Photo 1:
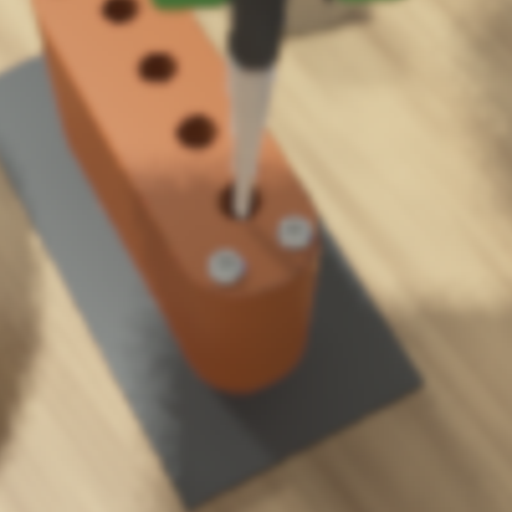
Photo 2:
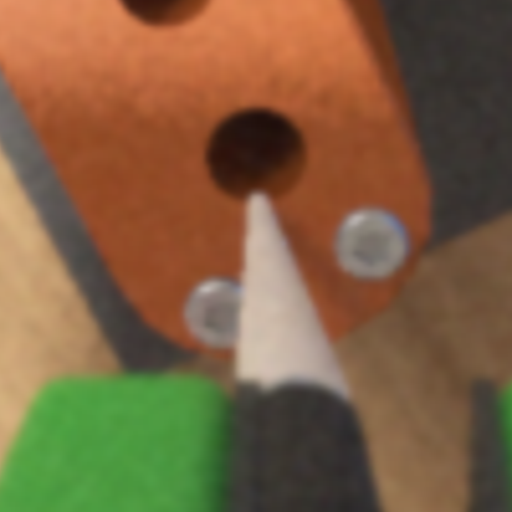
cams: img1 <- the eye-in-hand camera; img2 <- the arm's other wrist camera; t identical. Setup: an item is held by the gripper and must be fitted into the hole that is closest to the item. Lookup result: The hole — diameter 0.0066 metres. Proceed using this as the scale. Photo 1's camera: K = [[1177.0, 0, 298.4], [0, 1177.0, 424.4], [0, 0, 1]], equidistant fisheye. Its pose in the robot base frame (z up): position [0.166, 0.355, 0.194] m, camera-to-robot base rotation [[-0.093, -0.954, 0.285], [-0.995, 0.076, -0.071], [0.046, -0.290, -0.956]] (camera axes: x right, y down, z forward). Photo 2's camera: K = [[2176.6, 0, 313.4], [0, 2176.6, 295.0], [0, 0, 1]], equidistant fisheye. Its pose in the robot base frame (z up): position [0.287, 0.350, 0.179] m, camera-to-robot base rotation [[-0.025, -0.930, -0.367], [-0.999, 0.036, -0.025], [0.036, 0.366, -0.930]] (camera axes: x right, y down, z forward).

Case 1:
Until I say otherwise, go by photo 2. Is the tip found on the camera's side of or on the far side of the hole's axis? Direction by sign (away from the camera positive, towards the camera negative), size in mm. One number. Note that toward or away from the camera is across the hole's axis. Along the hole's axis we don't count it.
3

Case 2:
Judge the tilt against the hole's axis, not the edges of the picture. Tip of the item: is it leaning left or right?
Left.

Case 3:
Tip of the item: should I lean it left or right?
Right.

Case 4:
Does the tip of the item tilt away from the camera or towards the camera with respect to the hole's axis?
Away

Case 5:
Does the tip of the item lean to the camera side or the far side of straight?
It leans to the far side, by 2°.

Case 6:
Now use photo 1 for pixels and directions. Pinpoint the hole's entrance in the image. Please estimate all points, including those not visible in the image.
[239, 200]

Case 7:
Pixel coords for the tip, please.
[241, 213]

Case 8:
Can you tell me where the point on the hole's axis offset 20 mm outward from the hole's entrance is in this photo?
[239, 127]

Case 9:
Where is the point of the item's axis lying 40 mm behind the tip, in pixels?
[254, 38]

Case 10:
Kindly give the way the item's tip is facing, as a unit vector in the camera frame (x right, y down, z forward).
[-0.08, 0.32, 0.94]

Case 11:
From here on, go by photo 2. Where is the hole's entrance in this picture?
[256, 155]

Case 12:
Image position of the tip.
[259, 203]

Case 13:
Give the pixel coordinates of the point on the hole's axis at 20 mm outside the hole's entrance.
[260, 265]

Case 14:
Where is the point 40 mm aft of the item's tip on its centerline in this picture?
[301, 456]

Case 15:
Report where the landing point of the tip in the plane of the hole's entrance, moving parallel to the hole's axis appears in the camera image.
[258, 196]

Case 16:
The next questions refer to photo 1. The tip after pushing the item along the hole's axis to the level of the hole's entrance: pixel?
[241, 218]

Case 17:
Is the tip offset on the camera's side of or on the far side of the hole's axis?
Camera's side

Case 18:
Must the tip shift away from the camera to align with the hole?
Yes
